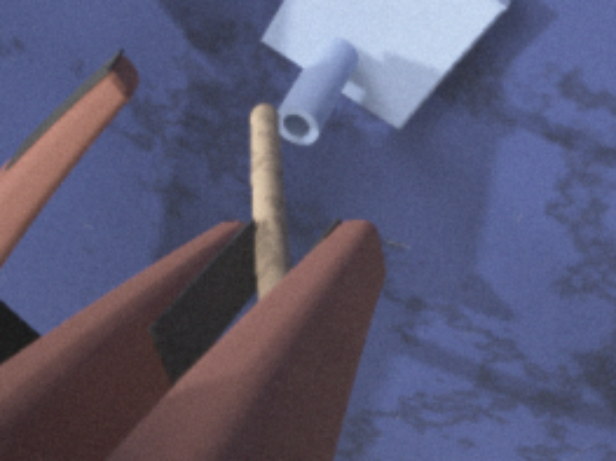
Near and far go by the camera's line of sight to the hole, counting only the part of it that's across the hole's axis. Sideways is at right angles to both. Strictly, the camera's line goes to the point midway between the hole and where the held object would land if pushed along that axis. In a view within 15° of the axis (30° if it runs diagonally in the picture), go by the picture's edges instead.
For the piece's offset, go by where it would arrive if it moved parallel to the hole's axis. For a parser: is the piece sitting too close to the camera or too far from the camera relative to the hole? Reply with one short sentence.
It is too close to the camera.
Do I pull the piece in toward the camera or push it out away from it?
Push it out away from the camera, 4 mm.
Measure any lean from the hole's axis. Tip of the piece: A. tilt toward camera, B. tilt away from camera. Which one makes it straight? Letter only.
A
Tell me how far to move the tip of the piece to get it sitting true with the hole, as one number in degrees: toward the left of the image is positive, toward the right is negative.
-18.4°
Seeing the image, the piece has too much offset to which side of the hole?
The left
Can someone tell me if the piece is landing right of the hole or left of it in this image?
It's landing left of it.
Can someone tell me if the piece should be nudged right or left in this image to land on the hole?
It should be nudged right.
